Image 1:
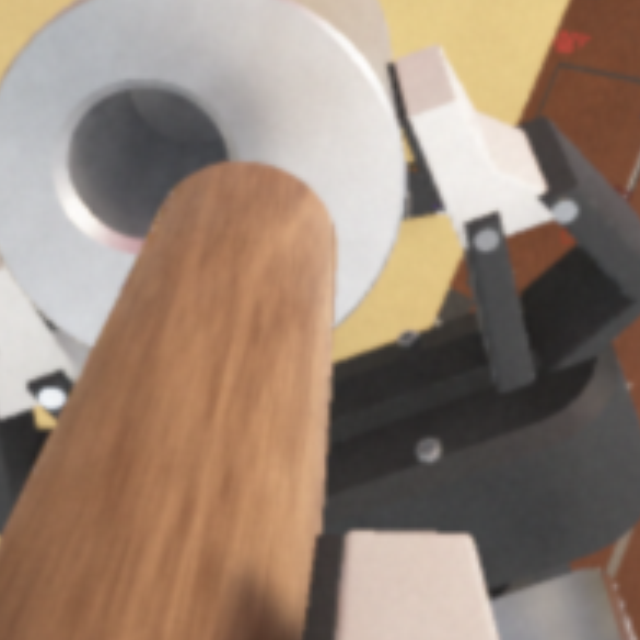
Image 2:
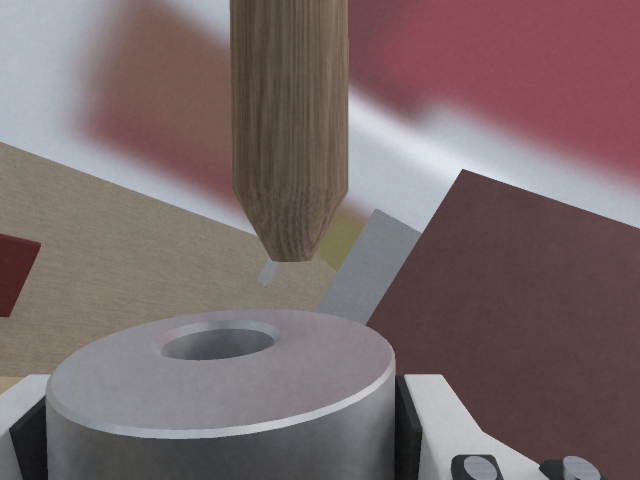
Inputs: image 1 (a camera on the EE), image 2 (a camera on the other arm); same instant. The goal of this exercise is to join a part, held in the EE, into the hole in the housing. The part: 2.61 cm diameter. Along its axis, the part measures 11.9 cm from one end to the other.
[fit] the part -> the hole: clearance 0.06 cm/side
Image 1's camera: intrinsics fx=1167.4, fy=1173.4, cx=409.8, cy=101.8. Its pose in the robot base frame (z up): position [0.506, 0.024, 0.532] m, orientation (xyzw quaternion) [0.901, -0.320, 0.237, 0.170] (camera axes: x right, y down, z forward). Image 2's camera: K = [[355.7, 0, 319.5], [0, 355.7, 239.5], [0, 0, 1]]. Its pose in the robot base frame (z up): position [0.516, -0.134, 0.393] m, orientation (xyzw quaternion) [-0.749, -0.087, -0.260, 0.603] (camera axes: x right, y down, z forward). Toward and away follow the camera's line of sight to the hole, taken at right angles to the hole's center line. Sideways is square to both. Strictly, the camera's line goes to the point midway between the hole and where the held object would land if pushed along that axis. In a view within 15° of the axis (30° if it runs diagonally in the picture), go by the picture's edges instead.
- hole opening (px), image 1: x=146, y=169
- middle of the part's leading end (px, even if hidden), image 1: x=255, y=210
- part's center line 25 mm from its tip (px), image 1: x=237, y=277
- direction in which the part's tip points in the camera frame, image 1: [-0.03, -0.27, 0.96]
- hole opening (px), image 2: x=219, y=336
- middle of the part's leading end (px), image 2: x=291, y=260
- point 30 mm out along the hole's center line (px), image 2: x=218, y=216
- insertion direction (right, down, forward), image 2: [0.00, 1.00, 0.04]
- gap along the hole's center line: 0.020 m
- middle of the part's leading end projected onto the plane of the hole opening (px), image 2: x=291, y=345
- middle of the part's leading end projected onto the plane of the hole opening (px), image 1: x=265, y=167
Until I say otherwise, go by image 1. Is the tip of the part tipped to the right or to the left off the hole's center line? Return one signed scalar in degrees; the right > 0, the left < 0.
1
